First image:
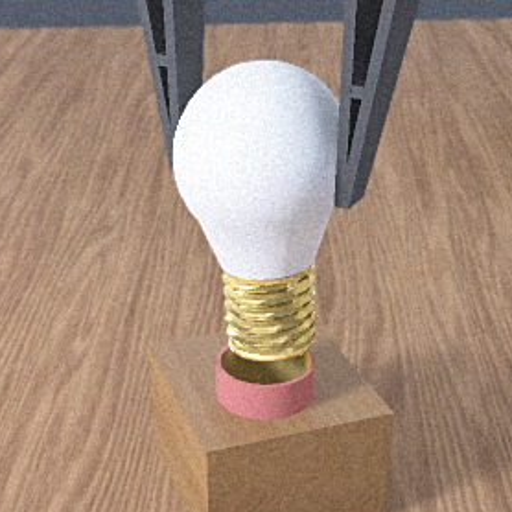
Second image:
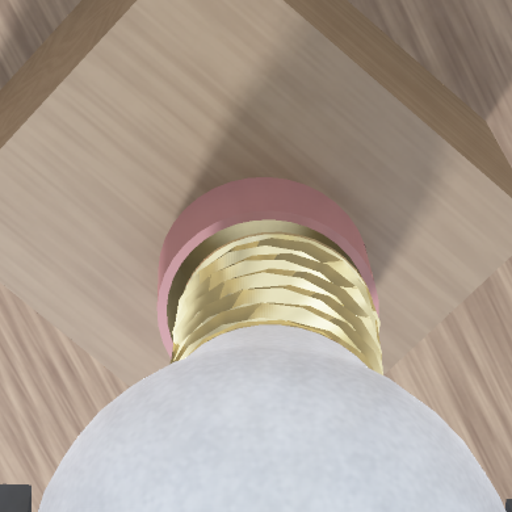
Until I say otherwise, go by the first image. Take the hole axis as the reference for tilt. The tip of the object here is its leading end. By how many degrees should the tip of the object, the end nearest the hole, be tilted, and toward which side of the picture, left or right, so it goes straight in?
4° to the left
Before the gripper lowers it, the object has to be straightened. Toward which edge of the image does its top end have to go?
Right
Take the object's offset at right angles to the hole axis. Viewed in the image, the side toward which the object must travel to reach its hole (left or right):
Left
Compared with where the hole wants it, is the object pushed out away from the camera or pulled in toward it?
Pushed out
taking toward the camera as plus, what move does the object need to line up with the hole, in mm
+1.4 mm
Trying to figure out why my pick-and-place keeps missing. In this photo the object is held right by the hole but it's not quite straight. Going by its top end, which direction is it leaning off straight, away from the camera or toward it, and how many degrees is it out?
Away from the camera, 2°
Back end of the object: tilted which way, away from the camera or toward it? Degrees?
Away from the camera, 2°
